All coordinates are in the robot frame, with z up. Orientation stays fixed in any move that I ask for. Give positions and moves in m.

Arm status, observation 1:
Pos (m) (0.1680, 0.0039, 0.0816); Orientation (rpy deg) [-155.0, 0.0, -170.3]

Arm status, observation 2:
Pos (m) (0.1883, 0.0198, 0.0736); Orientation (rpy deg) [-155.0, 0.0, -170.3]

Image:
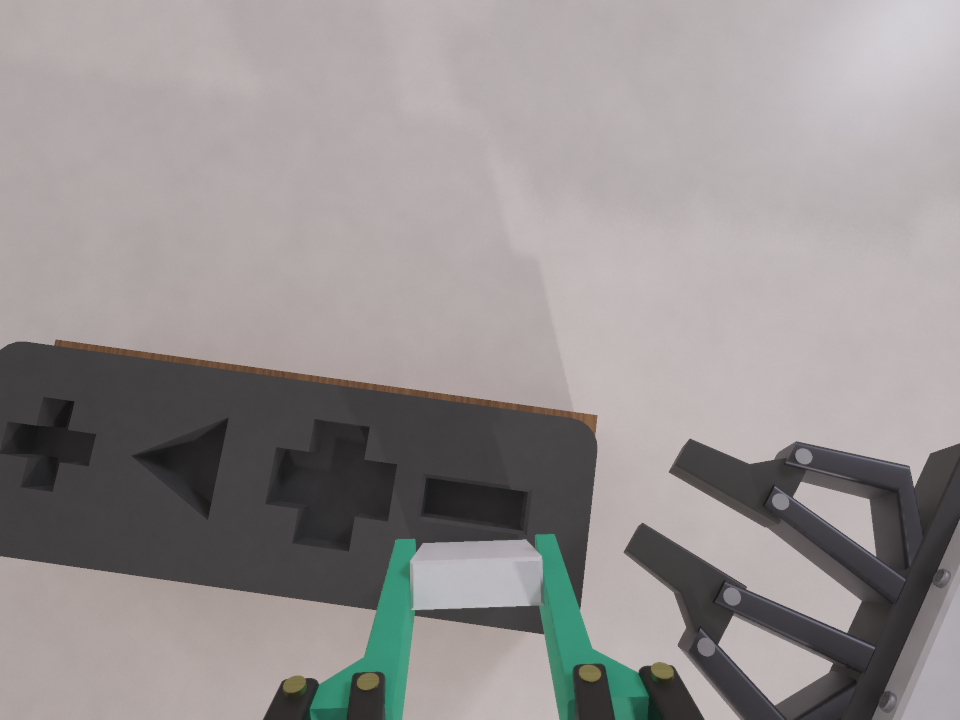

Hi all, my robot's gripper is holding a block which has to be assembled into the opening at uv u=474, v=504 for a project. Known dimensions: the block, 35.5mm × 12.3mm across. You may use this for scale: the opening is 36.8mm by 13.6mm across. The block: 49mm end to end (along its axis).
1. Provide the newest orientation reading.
[-155.0, 0.0, -170.3]

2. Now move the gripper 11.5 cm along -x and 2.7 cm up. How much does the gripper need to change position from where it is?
(-0.1150, 0.0000, 0.0270)
